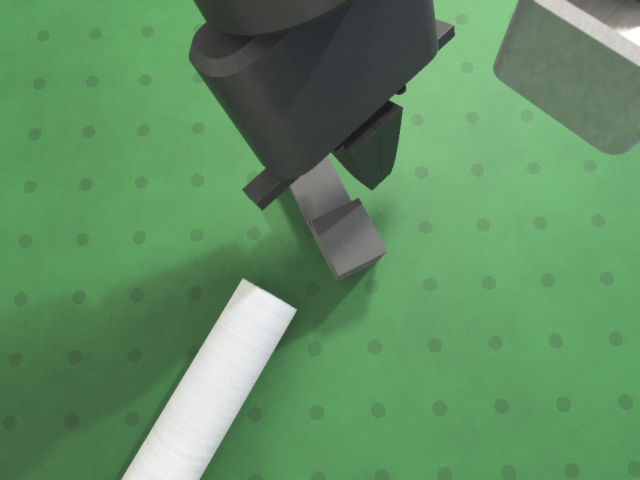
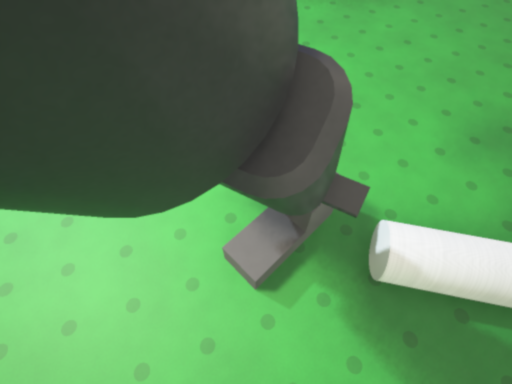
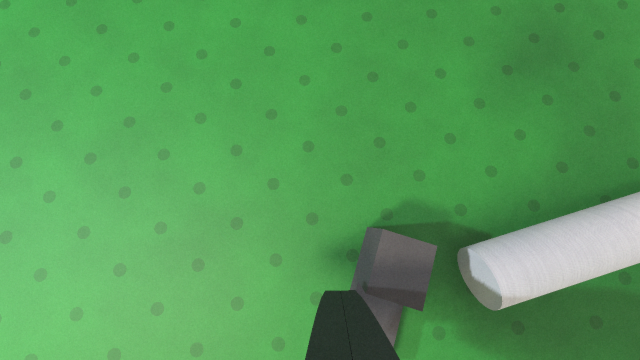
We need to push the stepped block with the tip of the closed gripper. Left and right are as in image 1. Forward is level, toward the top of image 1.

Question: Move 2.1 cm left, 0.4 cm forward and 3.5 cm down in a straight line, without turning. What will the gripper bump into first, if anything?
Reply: The stepped block
